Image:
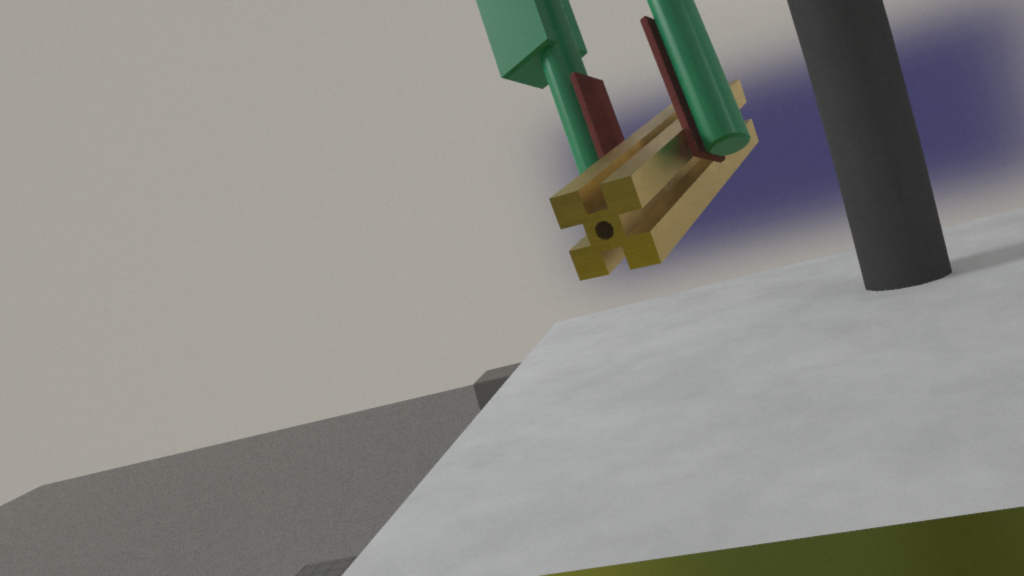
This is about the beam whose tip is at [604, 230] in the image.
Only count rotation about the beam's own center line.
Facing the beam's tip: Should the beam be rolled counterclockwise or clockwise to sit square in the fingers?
counterclockwise

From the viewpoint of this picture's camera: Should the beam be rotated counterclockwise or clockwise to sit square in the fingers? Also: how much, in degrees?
counterclockwise, 16 degrees

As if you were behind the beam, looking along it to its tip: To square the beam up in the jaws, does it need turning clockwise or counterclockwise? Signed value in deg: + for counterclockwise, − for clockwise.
-16

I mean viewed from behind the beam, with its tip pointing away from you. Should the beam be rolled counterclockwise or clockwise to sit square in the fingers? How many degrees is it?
clockwise, 16 degrees
